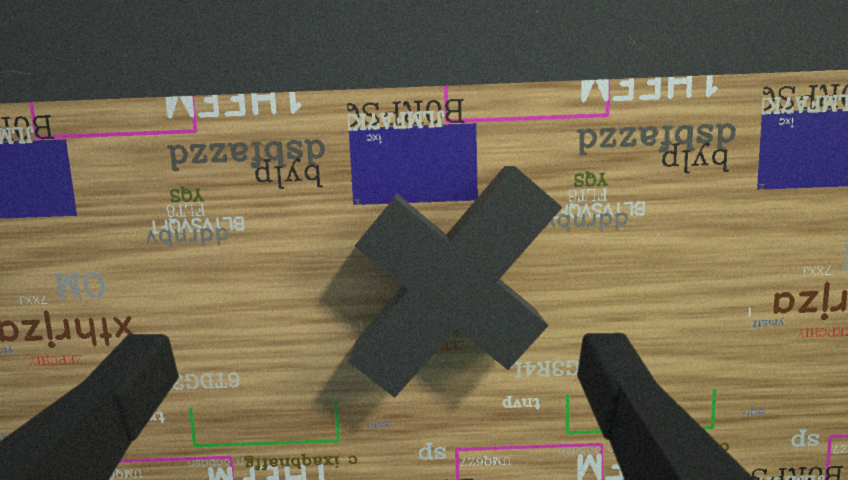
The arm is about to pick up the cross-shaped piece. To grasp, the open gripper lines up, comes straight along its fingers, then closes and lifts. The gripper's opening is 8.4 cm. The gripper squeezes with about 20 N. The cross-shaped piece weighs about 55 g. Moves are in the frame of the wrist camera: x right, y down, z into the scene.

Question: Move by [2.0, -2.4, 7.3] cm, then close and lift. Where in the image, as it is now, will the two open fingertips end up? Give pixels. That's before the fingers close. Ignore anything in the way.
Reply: [334, 241] and [570, 240]

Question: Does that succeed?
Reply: Yes.

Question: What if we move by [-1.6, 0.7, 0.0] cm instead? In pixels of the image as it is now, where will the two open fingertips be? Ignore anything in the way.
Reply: [97, 389] and [500, 387]

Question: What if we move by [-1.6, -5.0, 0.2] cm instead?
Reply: [103, 119] and [499, 118]

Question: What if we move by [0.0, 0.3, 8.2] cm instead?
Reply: [285, 313] and [510, 312]

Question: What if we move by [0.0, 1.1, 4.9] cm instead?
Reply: [256, 354] and [528, 353]

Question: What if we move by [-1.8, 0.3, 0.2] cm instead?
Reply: [97, 366] and [491, 364]

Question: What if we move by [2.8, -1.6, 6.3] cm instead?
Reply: [352, 265] and [602, 264]
